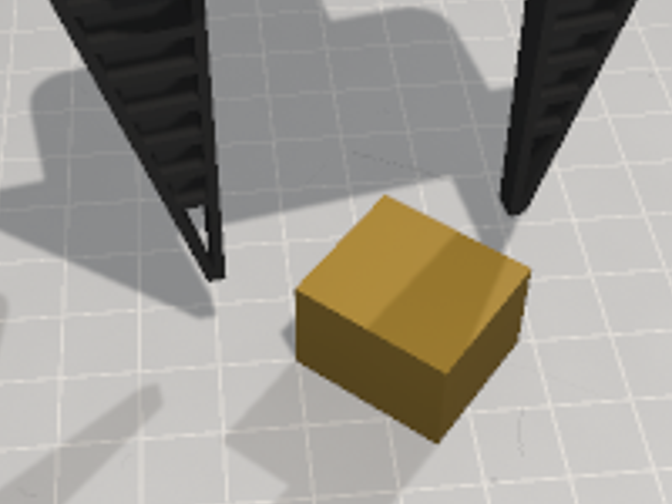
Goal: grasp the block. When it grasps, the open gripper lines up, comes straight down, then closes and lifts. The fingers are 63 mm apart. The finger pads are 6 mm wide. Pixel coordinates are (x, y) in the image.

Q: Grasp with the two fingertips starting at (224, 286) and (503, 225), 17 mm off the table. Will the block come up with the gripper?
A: No
